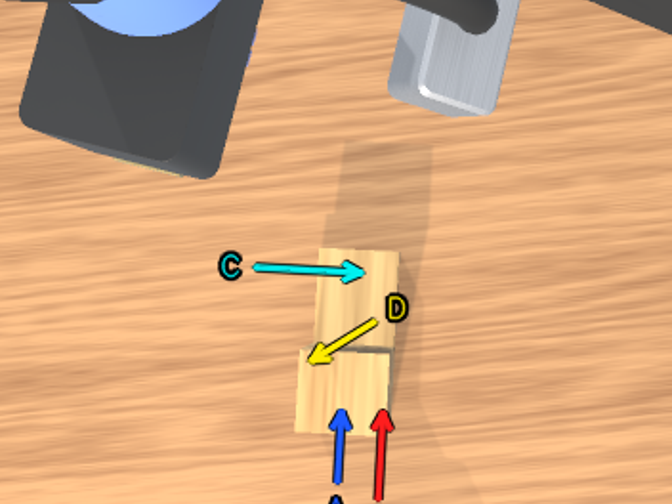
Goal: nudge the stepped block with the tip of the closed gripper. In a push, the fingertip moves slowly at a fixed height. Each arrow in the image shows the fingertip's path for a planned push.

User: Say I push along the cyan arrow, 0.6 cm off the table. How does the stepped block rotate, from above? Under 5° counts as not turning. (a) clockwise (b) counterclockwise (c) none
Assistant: a

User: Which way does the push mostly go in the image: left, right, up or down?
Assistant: right

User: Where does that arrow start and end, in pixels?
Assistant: From [256, 267] to [360, 272]
